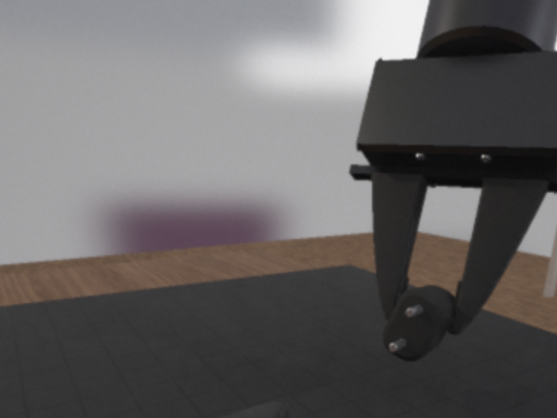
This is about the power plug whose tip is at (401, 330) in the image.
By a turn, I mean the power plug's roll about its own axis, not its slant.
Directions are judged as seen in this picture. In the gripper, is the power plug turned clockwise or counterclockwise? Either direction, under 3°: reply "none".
clockwise

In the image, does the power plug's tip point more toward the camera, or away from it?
toward
